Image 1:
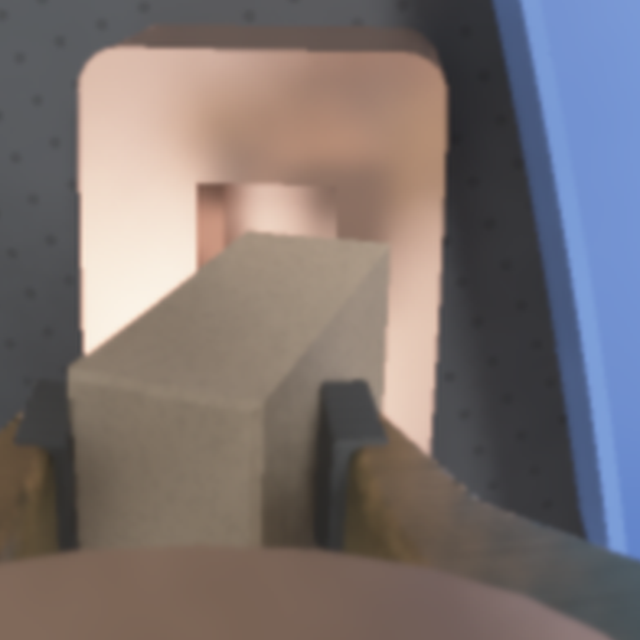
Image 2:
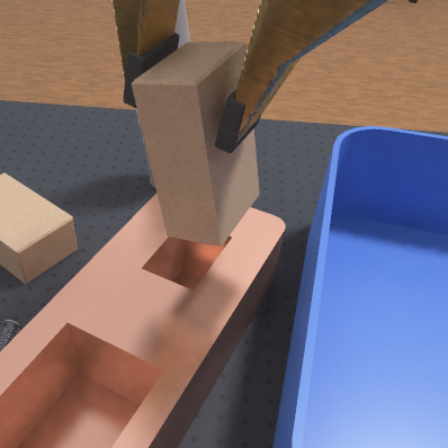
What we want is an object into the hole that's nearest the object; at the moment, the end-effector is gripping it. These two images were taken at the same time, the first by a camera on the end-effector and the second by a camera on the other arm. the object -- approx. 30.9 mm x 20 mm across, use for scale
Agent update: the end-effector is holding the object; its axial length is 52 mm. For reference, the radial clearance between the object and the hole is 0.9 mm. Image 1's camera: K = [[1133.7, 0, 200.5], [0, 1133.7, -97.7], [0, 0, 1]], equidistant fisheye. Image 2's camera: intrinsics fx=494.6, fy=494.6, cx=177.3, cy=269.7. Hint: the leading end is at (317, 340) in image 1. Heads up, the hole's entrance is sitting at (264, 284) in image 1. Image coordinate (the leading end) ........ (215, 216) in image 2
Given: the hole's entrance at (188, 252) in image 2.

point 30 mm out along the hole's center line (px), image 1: (239, 358)
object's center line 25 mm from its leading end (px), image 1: (256, 415)
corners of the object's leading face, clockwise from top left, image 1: (255, 234), (385, 247), (377, 441), (253, 423)
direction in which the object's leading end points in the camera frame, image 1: [0.38, -0.01, 0.93]
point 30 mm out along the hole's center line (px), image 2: (191, 187)
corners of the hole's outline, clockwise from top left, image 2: (184, 218), (232, 237), (193, 290), (141, 268)
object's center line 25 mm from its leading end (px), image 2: (204, 150)
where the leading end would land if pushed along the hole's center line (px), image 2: (210, 261)
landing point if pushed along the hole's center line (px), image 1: (327, 288)

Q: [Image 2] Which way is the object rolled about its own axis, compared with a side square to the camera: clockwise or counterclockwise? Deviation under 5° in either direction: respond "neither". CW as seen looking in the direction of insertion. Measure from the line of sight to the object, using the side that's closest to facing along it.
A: clockwise

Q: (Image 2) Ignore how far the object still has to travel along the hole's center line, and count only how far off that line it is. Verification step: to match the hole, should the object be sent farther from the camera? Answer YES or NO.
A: YES

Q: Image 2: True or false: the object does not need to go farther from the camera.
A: False

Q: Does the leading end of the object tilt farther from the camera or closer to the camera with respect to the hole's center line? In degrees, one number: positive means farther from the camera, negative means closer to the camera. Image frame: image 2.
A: -5

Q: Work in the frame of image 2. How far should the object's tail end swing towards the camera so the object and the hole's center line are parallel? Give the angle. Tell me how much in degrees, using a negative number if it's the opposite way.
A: 5

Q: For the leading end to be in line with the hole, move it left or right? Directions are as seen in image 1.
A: left

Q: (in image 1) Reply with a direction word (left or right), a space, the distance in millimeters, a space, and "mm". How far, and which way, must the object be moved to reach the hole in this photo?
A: left 9.6 mm
